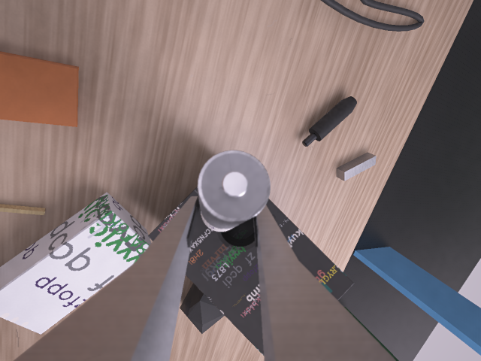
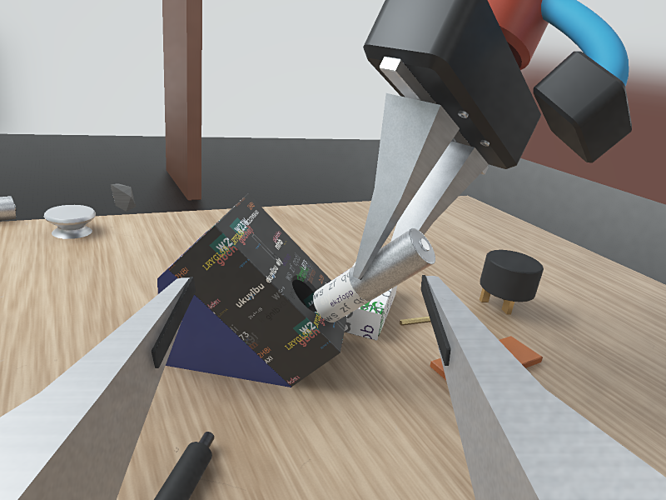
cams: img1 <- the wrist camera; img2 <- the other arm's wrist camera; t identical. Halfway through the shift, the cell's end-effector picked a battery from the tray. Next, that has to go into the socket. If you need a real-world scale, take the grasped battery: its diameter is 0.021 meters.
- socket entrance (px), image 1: (240, 226)
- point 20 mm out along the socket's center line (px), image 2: (333, 273)
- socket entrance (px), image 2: (308, 293)
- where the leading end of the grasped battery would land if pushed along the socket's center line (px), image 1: (221, 211)
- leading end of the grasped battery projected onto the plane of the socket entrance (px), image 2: (323, 307)
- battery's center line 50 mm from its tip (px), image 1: (228, 196)
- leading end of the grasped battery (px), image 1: (220, 211)
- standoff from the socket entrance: 0.20 cm
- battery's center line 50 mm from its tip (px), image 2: (392, 264)
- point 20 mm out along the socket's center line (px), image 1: (240, 230)
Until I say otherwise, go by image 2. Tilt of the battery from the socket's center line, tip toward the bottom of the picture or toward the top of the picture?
up
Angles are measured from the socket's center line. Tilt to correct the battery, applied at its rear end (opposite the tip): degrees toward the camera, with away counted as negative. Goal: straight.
-10.6°
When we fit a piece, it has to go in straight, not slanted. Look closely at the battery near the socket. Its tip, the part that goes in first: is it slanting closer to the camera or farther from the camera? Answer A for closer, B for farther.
B
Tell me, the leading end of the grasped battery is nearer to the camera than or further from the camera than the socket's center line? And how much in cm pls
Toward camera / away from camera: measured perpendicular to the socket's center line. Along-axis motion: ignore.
further, 0.51 cm
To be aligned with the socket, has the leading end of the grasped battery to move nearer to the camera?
yes
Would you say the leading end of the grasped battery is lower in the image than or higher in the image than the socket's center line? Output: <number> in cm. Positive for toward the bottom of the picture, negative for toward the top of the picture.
1.18
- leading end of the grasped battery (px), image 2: (326, 306)
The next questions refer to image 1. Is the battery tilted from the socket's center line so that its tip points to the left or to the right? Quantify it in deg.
left, 7.3°
